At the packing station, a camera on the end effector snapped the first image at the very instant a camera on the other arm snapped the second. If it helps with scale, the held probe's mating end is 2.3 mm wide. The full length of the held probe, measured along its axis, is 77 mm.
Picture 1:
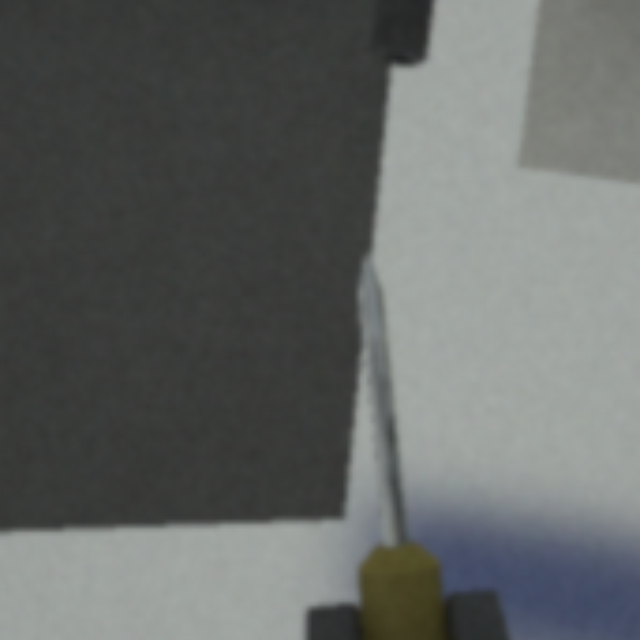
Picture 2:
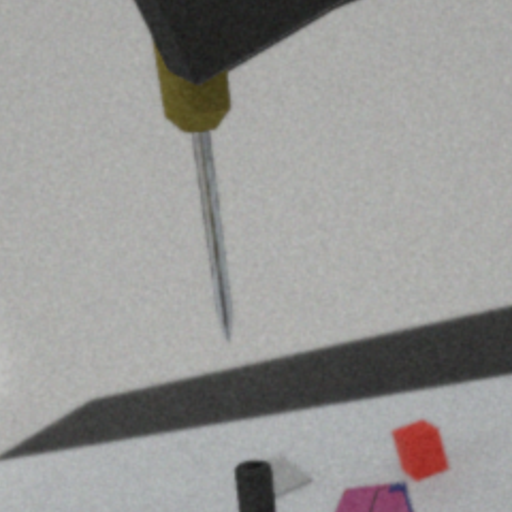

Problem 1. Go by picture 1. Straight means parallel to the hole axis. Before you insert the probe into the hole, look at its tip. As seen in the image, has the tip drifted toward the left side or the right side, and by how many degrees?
The left side, 13 degrees
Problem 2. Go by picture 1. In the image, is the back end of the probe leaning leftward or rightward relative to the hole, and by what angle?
Rightward, 13°
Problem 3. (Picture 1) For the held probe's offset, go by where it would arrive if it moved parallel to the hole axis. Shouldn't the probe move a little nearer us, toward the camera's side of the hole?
Yes
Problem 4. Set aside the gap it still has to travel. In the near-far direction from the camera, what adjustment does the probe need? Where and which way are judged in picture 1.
Move it nearer the camera.
